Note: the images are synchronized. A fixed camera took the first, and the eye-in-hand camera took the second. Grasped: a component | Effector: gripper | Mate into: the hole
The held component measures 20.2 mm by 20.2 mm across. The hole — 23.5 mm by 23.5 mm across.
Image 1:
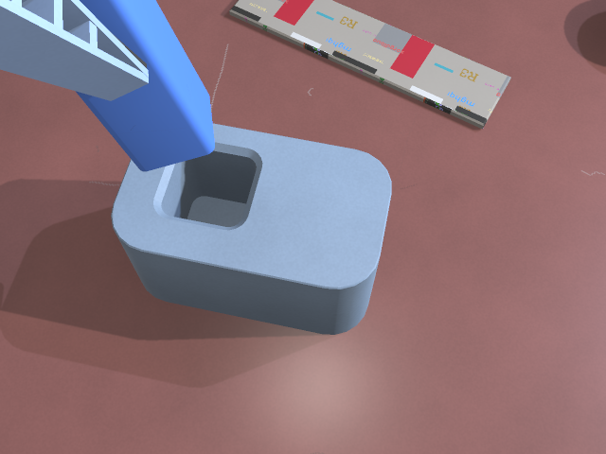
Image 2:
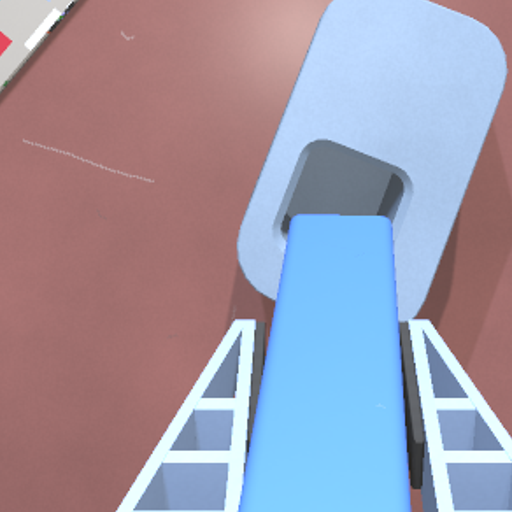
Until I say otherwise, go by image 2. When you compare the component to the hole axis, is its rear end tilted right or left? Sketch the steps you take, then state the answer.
Tip at (341, 262)
50 mm back along its center line: (332, 425)
If it were straight, that would be at (353, 347)
The difference has a component of 21.0 px left
At about 6.85 px/mm, that's 21.0 / 6.85 = 3.1 mm
Its rear end leans asin(3.1 / 50) = 4° that way, so its tip points right
Final answer: left
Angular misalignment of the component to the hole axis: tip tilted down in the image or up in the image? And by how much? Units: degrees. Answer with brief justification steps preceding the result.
Tip at (341, 262)
50 mm back along its center line: (332, 425)
If it were straight, that would be at (353, 347)
The difference has a component of 81.7 px down in the image
At about 7.06 px/mm, that's 81.7 / 7.06 = 11.6 mm
Its rear end leans asin(11.6 / 50) = 13° that way, so its tip points up in the image
Final answer: up, 13°
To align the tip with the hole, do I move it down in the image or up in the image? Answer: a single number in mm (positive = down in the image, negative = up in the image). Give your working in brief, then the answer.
Tip at (341, 262), hole at (342, 210)
Gap along the axis ≈ 24.4 mm
Pushed straight in, it lands at (337, 235)
Its miss has a component of 24.7 px down in the image
Scale that way ≈ 4.51 px/mm
Offset = 24.7 / 4.51 = 5.5 mm
Final answer: -5.5
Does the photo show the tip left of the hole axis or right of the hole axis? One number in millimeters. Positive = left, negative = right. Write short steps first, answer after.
Tip at (341, 262), hole at (342, 210)
Gap along the axis ≈ 24.4 mm
Pushed straight in, it lands at (337, 235)
Its miss has a component of 5.9 px left
Scale that way ≈ 4.43 px/mm
Offset = 5.9 / 4.43 = 1.3 mm
Final answer: 1.3
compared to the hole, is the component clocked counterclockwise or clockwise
counterclockwise
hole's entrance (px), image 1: (208, 182)
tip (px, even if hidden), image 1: (175, 132)
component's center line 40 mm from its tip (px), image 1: (98, 19)
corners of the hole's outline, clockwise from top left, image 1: (180, 141), (258, 155), (238, 226), (156, 210)
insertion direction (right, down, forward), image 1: [0.00, 0.45, 0.89]
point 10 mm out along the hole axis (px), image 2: (344, 219)
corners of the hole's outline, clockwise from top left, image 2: (313, 142), (410, 180), (372, 279), (275, 240)
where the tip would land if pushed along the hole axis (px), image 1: (189, 181)
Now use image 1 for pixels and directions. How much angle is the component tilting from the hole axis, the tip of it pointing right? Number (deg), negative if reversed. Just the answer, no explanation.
13
